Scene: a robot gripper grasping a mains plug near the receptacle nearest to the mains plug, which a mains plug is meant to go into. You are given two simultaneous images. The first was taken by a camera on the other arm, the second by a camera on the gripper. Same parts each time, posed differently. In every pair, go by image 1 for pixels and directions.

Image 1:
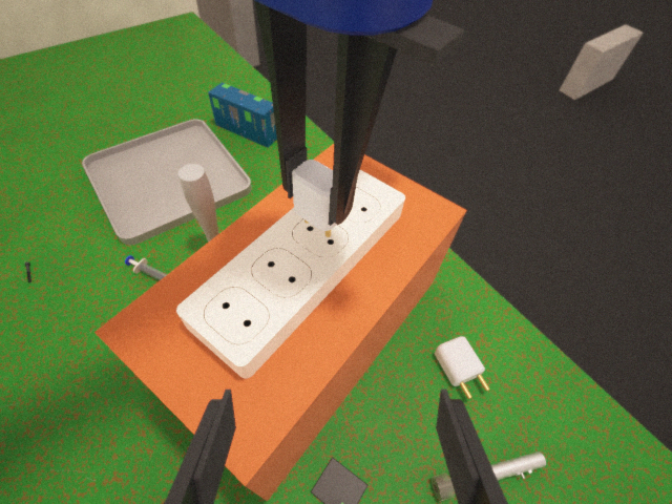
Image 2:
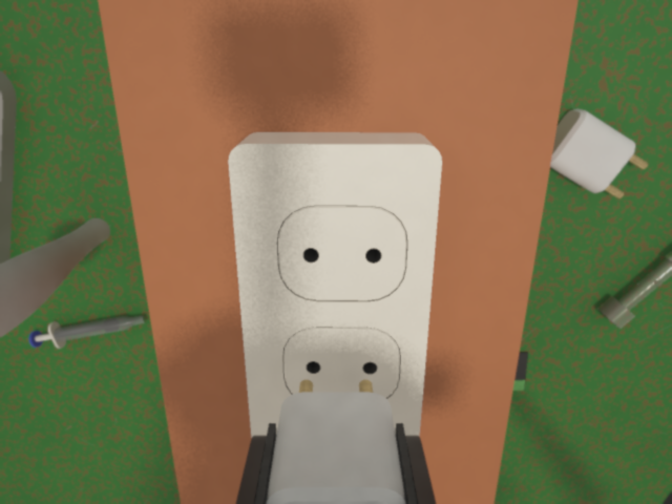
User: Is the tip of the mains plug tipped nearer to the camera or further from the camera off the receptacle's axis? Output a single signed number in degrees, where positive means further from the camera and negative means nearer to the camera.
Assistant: 1
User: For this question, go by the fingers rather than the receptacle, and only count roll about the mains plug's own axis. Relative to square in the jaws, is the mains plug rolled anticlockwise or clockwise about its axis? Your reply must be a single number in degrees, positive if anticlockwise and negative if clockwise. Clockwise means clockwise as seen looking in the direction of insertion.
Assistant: 0
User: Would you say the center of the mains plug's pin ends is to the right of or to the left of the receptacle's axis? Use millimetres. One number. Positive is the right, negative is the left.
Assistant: -2.0
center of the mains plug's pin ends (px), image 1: [317, 228]

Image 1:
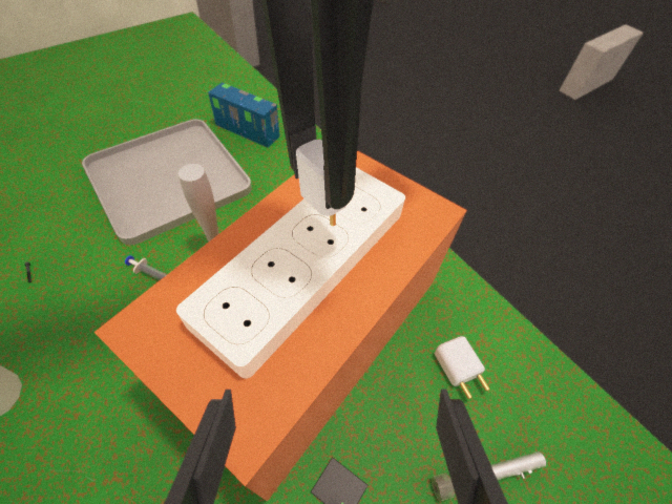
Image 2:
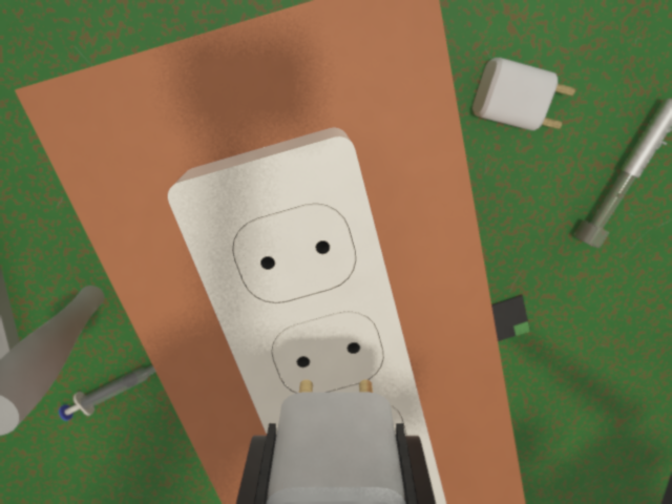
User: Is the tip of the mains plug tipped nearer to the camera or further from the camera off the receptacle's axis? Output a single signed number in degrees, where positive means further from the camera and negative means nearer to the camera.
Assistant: -3
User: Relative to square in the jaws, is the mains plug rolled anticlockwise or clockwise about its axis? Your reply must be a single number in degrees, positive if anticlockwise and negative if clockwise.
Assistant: 0
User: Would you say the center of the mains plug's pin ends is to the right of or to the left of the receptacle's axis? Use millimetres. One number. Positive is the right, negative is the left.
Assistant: 2.7
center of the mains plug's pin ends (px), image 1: [324, 216]

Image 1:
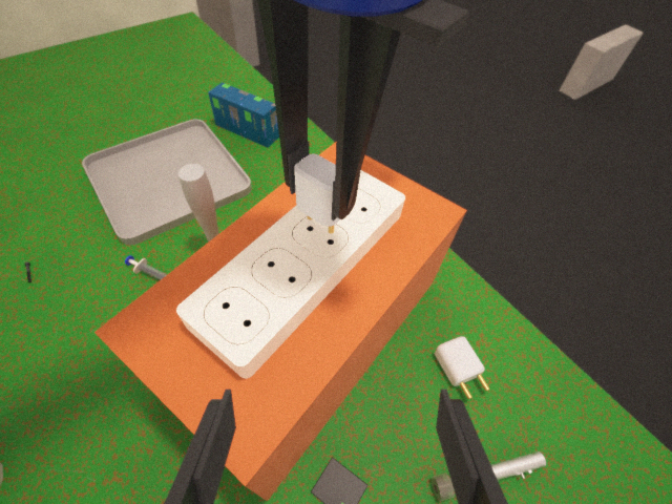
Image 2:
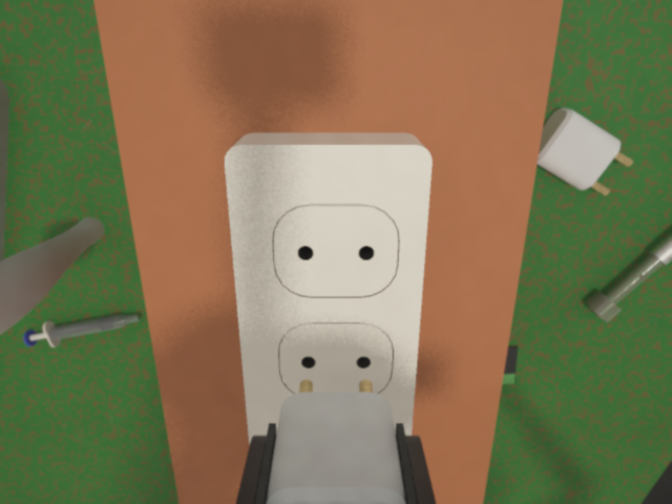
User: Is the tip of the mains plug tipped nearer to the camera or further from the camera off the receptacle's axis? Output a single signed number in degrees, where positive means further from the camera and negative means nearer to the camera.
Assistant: 0
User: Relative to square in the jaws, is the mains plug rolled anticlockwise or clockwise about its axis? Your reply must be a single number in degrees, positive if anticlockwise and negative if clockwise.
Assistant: 0
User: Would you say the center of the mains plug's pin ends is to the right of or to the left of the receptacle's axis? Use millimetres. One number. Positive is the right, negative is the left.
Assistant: 0.0
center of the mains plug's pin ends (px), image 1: [320, 224]
